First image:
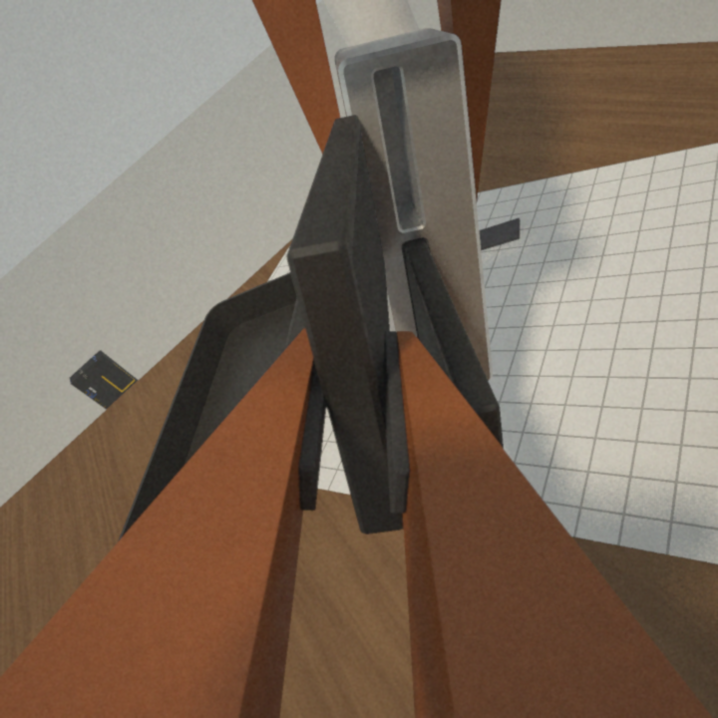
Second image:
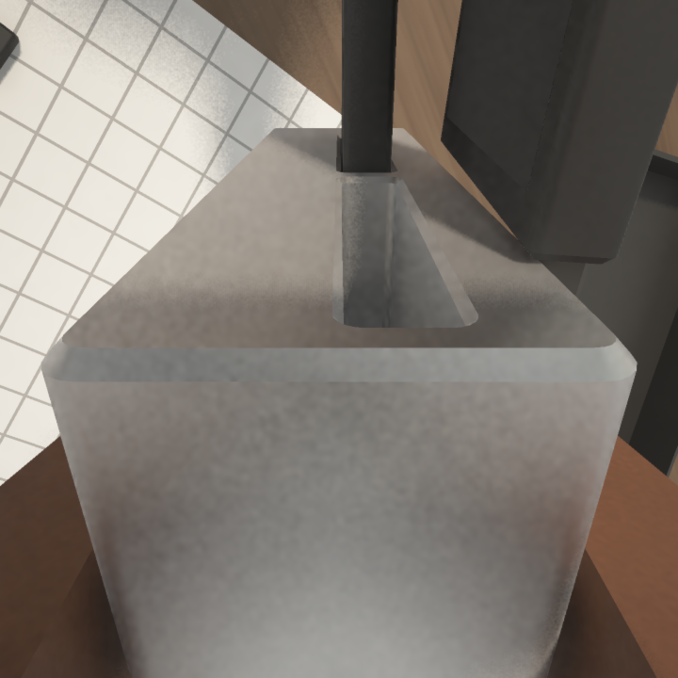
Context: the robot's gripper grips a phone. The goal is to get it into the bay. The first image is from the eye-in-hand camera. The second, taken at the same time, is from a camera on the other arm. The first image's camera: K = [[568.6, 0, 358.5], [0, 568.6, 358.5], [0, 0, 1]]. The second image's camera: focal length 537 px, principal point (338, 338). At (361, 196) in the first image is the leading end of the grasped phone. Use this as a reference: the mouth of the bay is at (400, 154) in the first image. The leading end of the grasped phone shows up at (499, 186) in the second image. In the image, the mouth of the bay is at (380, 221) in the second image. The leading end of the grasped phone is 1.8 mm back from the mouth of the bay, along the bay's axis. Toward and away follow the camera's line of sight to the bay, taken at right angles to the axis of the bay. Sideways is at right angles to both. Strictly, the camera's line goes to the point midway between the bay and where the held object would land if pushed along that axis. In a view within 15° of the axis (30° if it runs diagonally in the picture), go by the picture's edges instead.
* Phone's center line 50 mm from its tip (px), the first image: (359, 243)
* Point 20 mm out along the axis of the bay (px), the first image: (408, 169)
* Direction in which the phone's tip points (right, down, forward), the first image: [0.01, -0.50, 0.87]
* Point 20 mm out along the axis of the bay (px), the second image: (387, 14)
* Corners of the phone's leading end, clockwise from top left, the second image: (444, 146), (481, 149), (603, 264), (533, 259)
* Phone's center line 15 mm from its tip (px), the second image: (527, 54)
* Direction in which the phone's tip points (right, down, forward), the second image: [-0.07, 0.86, 0.50]
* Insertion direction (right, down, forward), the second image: [0.00, 0.89, 0.45]
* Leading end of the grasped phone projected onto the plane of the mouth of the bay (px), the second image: (497, 200)
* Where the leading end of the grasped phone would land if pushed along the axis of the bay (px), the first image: (360, 195)
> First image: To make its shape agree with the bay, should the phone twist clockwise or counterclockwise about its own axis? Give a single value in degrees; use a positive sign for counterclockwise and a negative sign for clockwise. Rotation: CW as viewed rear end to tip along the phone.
1
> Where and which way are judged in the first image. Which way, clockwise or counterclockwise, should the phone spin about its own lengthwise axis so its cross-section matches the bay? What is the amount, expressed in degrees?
Counterclockwise, 1°
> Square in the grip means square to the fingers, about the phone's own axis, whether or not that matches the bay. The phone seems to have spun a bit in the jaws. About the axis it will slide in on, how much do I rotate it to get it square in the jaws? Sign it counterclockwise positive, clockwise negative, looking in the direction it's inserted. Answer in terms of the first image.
-12°
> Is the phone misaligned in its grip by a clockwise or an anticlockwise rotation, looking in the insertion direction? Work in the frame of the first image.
Anticlockwise
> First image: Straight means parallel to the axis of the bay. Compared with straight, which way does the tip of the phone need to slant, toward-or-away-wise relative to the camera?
Toward the camera
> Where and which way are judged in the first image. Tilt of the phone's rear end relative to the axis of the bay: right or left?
Left
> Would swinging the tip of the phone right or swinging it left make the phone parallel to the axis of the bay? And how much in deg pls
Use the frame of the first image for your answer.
Left, 3°
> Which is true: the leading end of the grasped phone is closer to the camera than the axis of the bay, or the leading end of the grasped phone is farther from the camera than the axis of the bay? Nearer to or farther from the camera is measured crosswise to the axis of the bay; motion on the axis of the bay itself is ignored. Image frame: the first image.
Farther
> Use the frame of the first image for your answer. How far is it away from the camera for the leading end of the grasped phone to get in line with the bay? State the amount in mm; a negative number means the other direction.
-8
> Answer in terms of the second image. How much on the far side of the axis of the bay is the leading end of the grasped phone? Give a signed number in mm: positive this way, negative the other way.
13
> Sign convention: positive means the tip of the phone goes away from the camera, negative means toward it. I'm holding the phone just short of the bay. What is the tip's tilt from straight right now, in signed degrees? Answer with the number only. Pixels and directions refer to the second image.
3
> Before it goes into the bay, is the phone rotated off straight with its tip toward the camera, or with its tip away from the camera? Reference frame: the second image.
It's rotated with its tip away from the camera.
